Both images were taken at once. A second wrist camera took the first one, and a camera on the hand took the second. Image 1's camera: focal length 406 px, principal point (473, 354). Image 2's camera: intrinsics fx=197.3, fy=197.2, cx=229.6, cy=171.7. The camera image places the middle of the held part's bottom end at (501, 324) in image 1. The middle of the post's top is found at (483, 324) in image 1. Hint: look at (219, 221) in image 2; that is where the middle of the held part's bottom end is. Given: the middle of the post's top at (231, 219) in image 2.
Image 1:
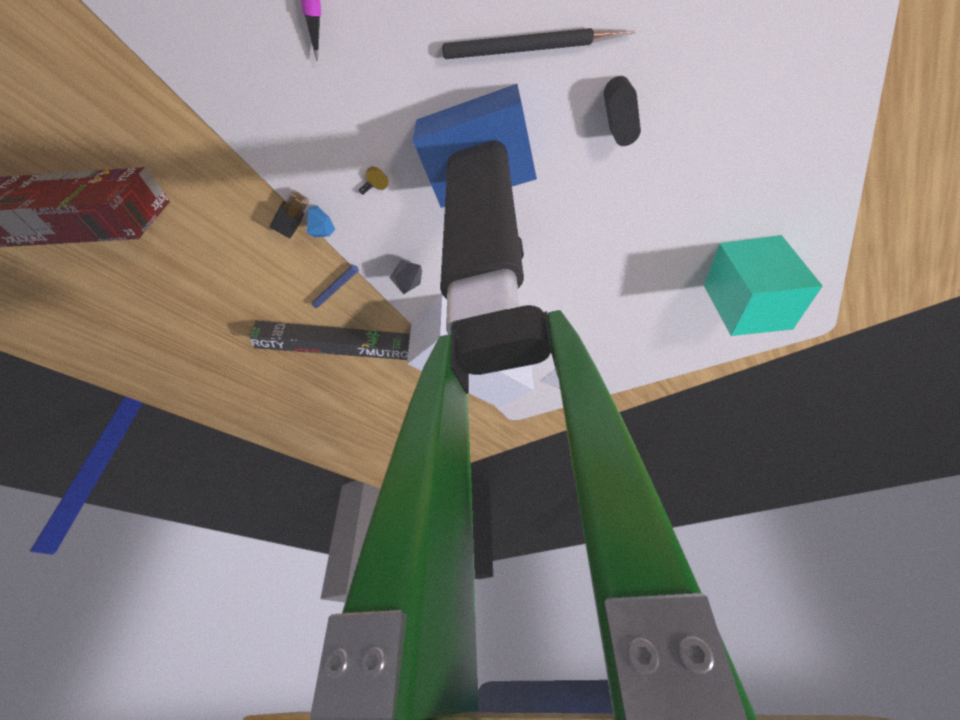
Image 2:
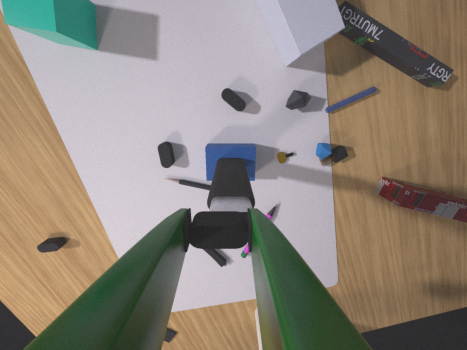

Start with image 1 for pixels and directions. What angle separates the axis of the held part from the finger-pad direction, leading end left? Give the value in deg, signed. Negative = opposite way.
0
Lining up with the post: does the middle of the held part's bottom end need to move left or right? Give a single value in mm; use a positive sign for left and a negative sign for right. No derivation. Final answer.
7.0
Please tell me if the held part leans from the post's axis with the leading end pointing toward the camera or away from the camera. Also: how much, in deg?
1° away
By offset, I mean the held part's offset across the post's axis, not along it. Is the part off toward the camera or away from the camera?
toward the camera
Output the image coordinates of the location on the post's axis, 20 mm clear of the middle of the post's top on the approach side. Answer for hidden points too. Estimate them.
(484, 365)
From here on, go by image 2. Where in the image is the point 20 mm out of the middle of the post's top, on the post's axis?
(231, 239)
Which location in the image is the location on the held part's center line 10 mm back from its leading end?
(218, 230)
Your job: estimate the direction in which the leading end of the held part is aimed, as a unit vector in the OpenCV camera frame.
[0.00, -0.32, 0.95]
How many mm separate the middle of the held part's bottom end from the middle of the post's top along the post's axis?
2.0 mm
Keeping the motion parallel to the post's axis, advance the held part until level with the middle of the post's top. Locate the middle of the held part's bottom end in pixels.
(219, 219)
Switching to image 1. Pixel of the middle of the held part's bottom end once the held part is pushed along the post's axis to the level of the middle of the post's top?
(501, 320)
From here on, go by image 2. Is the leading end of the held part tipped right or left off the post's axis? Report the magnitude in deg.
0°
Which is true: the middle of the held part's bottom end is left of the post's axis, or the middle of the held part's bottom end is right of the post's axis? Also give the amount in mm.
7.2 mm left
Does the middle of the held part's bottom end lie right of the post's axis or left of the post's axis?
Left
